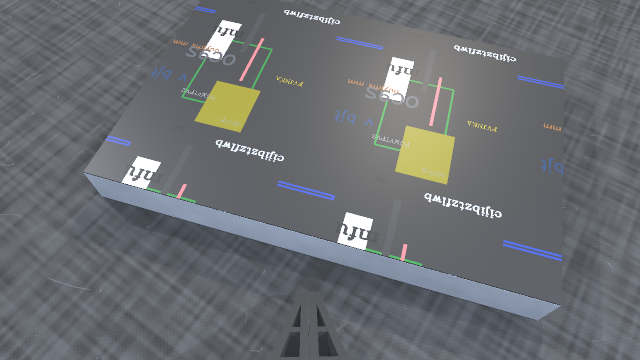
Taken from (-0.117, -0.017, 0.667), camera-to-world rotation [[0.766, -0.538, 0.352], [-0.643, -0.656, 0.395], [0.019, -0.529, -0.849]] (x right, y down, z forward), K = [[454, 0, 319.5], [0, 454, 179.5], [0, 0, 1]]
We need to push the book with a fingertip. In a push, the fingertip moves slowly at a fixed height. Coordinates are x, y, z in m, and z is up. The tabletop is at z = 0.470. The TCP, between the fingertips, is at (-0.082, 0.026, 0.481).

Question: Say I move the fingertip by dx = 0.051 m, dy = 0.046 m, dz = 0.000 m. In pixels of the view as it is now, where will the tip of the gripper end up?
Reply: (330, 167)

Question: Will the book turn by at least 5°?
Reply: No.
